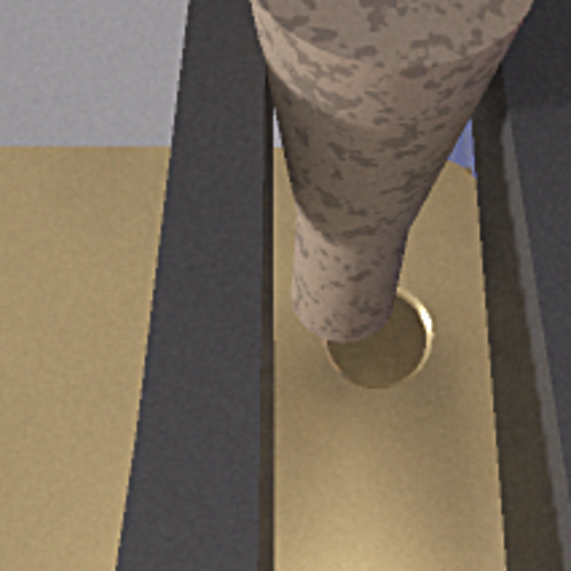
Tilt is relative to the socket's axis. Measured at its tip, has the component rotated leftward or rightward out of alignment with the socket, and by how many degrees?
Leftward, 2°

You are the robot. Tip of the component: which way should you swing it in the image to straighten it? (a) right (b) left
a

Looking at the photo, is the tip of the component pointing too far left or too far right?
It's pointing too far left.

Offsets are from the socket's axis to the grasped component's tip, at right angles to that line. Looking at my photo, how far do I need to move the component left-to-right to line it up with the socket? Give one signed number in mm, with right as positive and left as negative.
+4.2 mm

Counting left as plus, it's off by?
4.2 mm

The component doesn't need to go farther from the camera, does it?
Yes, it does.

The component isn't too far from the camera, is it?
No, it isn't.

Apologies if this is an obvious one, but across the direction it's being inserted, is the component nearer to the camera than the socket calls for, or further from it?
nearer

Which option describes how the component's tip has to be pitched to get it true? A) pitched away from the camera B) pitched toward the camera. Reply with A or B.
A

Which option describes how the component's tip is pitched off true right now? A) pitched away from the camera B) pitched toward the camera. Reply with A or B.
B
